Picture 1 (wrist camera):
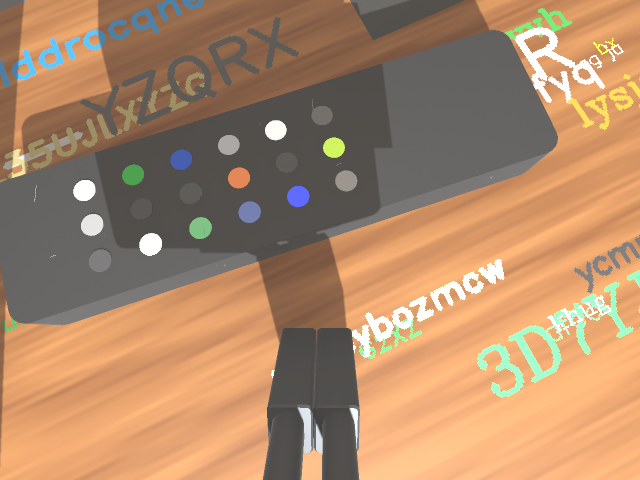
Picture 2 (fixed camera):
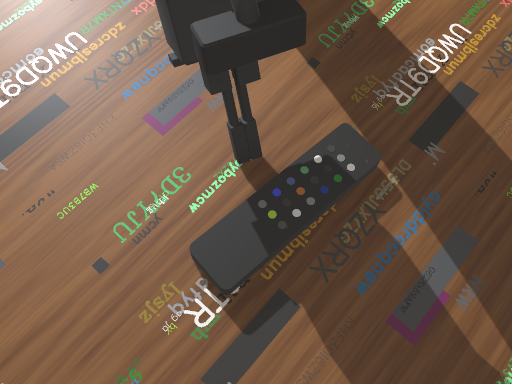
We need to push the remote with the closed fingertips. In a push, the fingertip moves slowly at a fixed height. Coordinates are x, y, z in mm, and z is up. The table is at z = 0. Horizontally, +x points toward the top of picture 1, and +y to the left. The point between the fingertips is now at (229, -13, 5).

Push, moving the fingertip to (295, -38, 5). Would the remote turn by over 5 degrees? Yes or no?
Yes

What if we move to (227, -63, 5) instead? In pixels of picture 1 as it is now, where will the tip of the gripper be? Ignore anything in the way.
(472, 353)
